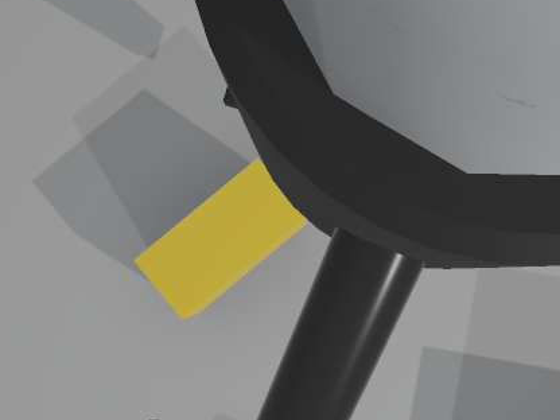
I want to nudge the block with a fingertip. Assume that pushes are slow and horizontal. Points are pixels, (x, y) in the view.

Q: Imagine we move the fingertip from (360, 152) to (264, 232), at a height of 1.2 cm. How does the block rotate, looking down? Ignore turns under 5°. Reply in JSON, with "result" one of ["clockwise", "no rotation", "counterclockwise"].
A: {"result": "clockwise"}
